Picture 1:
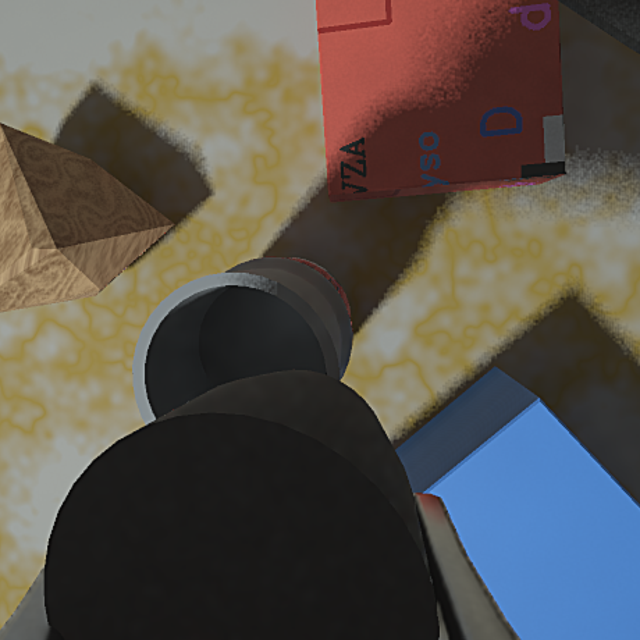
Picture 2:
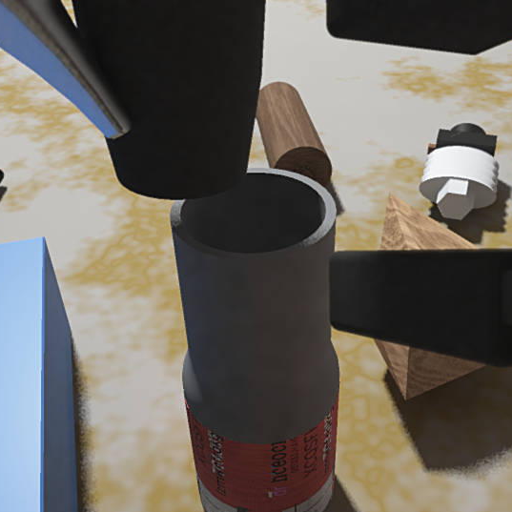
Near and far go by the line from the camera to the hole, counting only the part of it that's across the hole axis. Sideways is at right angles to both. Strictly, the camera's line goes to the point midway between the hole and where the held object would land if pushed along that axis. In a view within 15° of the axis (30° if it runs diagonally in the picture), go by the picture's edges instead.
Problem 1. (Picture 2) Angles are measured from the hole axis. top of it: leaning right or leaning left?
right
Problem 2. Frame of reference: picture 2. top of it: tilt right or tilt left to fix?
left
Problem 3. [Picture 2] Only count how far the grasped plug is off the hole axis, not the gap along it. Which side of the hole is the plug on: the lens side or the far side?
the lens side
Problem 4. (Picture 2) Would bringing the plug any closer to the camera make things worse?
Yes
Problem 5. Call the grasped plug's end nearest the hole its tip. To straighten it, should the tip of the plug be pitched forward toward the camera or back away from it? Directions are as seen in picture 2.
The tip should be pitched back away from the camera.
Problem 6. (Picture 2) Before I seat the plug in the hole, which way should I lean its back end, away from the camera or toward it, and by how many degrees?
Toward the camera, by 4 degrees.
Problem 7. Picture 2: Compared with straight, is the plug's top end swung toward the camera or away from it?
The top end is swung away from the camera.
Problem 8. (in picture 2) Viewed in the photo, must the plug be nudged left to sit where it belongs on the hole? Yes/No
No
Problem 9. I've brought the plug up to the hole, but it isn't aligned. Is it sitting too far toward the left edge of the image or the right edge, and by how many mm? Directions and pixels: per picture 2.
The left edge, 13.6 mm
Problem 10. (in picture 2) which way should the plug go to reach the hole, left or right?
right
